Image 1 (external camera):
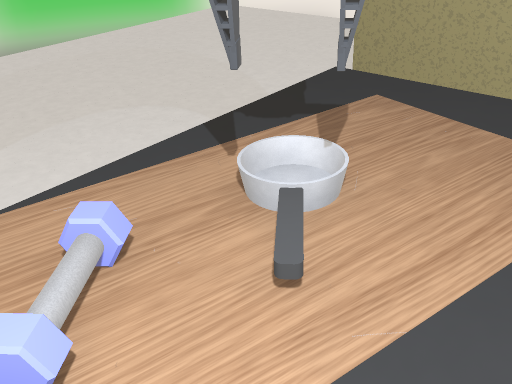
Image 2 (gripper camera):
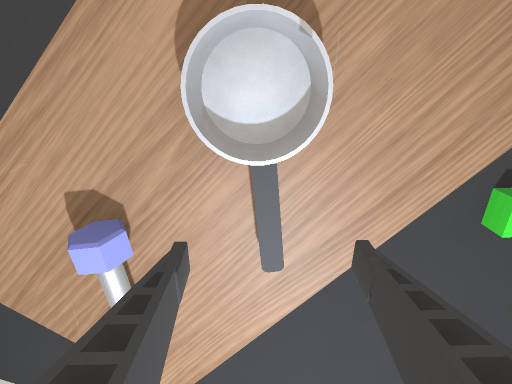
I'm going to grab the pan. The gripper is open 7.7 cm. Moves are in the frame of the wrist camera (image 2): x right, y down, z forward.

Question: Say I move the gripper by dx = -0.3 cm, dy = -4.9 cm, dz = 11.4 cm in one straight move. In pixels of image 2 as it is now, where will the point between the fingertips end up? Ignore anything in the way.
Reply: (261, 169)

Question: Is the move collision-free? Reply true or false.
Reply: true
